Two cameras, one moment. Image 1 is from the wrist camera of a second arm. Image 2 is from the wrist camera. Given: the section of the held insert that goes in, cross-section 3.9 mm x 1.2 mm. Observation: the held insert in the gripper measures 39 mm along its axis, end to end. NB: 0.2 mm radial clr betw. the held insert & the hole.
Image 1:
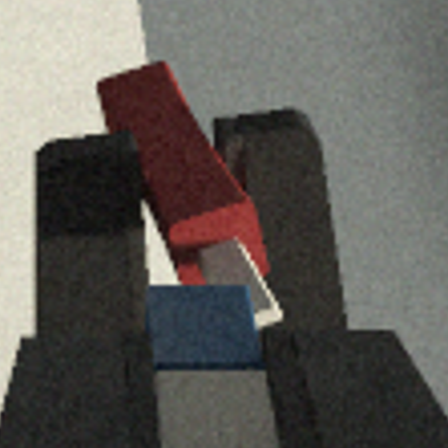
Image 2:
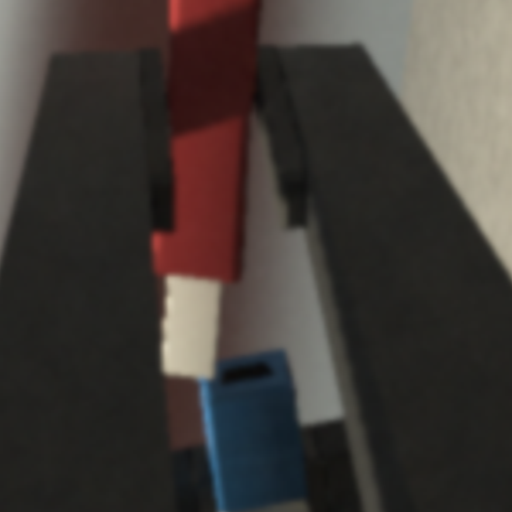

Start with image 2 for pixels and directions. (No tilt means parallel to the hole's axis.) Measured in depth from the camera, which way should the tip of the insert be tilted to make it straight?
Away from the camera

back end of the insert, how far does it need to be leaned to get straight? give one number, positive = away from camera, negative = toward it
-5°

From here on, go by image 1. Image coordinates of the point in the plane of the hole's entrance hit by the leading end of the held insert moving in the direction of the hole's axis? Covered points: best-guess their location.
(262, 344)

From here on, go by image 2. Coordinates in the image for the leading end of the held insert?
(188, 370)

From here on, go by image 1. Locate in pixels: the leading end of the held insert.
(257, 320)

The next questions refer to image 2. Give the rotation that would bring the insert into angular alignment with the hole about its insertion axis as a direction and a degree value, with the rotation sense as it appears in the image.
anticlockwise 13 deg

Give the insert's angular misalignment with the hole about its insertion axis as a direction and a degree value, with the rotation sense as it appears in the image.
clockwise 13 deg

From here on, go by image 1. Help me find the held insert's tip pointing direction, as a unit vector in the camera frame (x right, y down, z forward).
[0.21, 0.26, -0.94]

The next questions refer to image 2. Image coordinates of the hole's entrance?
(246, 372)

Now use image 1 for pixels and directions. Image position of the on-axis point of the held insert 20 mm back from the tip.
(188, 195)

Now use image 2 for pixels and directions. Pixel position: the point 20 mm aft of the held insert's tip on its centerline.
(207, 136)

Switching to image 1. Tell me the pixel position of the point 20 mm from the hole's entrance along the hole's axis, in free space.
(180, 198)

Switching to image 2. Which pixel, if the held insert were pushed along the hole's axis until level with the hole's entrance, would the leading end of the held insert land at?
(193, 408)

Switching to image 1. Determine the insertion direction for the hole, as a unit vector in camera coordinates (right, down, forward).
[0.03, 0.20, -0.98]

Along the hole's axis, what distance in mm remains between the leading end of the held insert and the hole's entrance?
3.7 mm

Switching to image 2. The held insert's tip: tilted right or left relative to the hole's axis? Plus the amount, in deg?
10° left

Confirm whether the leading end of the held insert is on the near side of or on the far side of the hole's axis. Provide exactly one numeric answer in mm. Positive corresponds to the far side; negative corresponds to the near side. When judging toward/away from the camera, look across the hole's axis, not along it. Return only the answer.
-2.8

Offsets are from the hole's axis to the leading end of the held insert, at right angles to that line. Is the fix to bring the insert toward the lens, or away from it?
Away from the lens, 2.8 mm.

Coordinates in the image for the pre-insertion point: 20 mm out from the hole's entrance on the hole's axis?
(220, 161)

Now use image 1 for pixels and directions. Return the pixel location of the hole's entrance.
(196, 312)

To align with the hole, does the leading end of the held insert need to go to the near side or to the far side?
Near side

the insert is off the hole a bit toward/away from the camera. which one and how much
away, 3.2 mm

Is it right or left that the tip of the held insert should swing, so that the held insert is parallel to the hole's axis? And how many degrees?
10° left

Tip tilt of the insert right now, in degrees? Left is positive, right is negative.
-10°
